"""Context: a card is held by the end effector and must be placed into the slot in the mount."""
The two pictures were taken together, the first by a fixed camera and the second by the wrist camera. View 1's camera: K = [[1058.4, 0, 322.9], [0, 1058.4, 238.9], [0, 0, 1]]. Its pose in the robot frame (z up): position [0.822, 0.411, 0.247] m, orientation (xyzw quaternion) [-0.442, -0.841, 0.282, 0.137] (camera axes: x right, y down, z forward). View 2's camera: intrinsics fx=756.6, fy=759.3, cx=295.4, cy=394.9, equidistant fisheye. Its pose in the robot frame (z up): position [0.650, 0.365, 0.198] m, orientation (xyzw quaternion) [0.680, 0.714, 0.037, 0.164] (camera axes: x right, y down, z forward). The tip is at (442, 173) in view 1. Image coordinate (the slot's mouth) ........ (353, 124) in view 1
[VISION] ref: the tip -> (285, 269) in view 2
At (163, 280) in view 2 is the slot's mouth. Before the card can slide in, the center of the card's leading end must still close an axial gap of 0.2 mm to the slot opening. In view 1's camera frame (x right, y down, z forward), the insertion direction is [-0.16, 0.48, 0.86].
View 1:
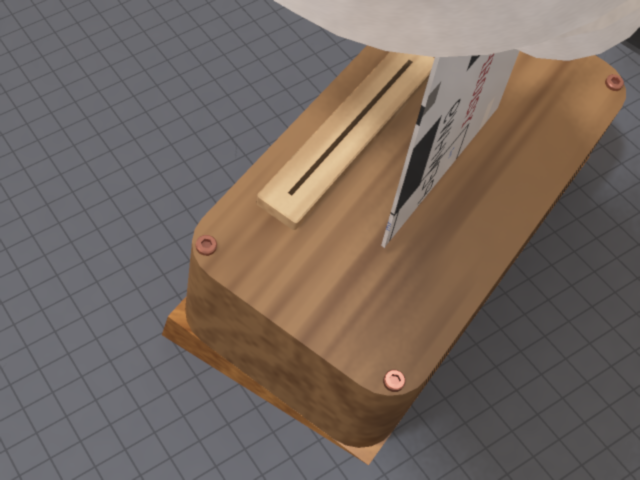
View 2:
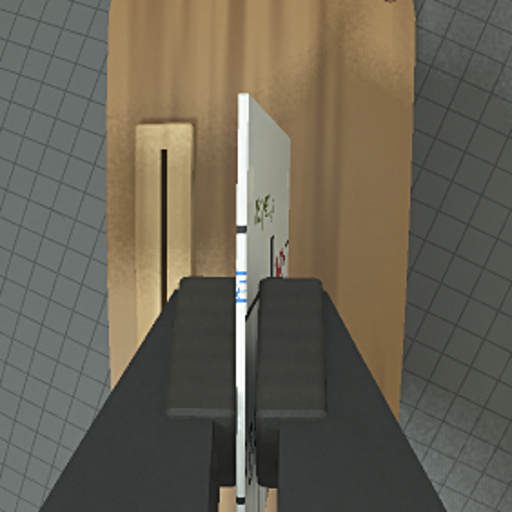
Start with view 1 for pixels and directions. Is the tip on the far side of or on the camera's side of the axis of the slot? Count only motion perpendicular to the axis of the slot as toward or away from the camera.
Camera's side
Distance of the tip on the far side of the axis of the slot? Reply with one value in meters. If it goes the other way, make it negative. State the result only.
-0.0047
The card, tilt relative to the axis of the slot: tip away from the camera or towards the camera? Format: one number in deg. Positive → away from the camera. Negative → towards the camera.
-1
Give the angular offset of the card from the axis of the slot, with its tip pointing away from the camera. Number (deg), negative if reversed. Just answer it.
-1
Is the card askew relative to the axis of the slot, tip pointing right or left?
Right
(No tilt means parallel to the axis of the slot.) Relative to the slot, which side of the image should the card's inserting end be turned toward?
Left
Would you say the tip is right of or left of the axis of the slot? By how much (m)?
Right, 0.0251 m
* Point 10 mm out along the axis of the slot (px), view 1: (360, 100)
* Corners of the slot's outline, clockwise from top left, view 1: (407, 61), (411, 64), (294, 193), (289, 190)
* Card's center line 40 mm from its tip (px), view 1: (478, 67)
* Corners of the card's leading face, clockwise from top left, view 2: (286, 145), (290, 145), (285, 389), (281, 389)
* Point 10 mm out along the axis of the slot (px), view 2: (156, 287)
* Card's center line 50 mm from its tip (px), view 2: (267, 313)
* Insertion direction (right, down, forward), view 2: [-0.03, -0.28, 0.96]
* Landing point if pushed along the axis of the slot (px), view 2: (285, 269)
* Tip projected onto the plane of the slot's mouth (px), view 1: (441, 174)
